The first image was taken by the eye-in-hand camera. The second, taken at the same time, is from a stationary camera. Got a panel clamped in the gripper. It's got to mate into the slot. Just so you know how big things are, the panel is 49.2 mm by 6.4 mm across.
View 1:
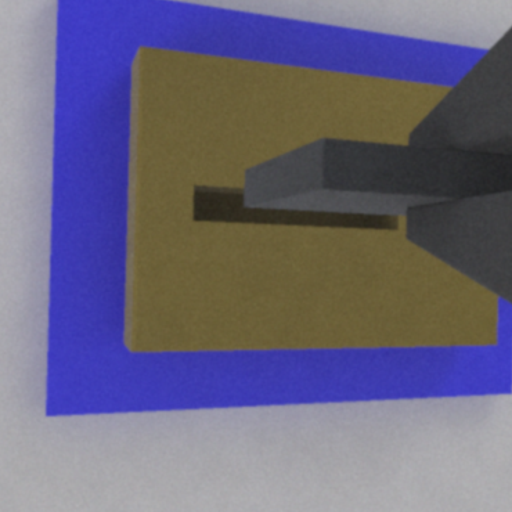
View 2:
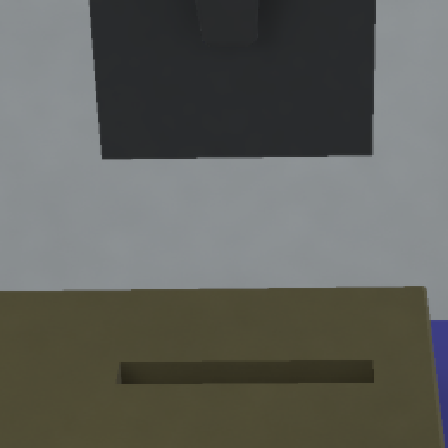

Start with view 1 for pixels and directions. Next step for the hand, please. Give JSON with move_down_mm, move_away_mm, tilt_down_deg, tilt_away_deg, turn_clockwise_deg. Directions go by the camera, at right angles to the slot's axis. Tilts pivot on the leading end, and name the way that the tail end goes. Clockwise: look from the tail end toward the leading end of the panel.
{"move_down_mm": -0.1, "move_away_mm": 0.0, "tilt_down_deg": 0, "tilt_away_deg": 0, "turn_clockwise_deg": 0}
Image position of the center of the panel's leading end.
[375, 196]
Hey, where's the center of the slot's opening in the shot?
[301, 208]
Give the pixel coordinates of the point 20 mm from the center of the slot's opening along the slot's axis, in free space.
[327, 204]
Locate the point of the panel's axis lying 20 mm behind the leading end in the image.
[420, 189]
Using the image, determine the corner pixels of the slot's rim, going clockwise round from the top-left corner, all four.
[193, 184], [399, 198], [398, 230], [192, 220]
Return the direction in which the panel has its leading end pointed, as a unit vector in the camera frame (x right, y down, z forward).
[-0.41, -0.01, 0.91]
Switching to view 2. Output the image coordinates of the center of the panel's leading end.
[237, 150]
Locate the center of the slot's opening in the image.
[245, 372]
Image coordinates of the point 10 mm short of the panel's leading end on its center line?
[235, 99]
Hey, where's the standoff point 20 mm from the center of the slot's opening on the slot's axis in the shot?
[241, 284]
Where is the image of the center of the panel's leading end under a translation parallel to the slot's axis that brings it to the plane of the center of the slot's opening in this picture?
[245, 371]
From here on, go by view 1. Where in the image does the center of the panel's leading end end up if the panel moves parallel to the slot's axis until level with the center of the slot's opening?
[301, 209]
